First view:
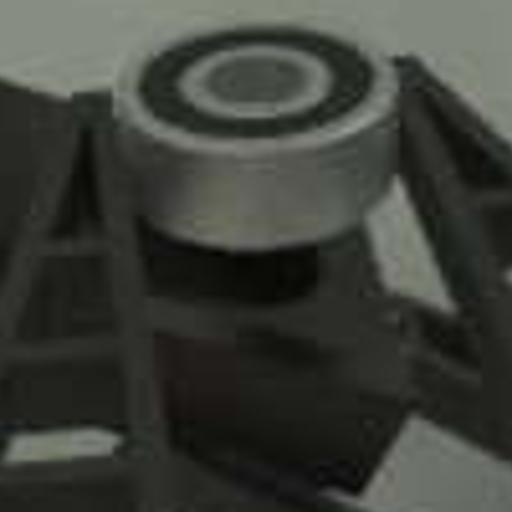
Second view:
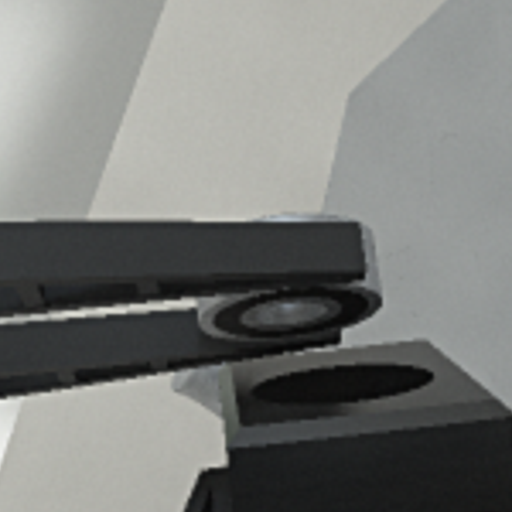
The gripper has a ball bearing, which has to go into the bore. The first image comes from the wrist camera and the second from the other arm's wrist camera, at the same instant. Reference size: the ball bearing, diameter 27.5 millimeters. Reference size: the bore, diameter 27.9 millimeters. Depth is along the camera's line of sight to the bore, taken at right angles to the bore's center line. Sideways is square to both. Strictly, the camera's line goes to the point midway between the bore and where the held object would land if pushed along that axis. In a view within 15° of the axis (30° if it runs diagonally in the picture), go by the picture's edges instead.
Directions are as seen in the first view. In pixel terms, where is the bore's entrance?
(202, 224)

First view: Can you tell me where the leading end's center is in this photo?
(259, 172)

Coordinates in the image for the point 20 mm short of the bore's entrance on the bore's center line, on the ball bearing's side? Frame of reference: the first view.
(278, 66)

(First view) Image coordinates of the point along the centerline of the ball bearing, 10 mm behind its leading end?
(256, 84)

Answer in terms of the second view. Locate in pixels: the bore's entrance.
(342, 382)

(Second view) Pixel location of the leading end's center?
(291, 314)

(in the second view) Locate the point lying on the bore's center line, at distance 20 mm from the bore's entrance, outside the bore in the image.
(329, 250)

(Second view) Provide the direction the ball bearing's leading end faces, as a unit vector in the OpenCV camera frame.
[0.07, 0.96, -0.28]

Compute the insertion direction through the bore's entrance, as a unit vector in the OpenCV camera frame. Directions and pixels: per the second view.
[0.12, 0.98, 0.16]

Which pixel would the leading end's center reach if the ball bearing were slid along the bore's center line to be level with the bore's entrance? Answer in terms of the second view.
(298, 388)

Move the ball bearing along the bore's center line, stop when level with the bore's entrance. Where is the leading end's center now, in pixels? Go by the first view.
(215, 262)

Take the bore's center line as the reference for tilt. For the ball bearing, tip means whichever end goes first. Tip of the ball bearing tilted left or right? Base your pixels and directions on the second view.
Right

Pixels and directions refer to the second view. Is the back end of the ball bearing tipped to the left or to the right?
left

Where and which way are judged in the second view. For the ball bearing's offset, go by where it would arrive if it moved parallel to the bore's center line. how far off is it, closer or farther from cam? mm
closer, 1 mm

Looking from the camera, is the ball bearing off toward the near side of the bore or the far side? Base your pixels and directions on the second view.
Near side

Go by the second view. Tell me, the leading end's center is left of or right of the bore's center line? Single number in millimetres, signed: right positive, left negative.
-7

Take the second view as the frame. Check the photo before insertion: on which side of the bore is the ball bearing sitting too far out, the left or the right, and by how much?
The left, 7 mm

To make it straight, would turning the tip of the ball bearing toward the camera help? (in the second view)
No

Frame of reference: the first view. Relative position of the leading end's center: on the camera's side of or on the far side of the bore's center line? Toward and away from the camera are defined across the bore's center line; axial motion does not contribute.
camera's side

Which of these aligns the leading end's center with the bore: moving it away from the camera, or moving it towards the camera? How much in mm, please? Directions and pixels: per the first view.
6 mm away
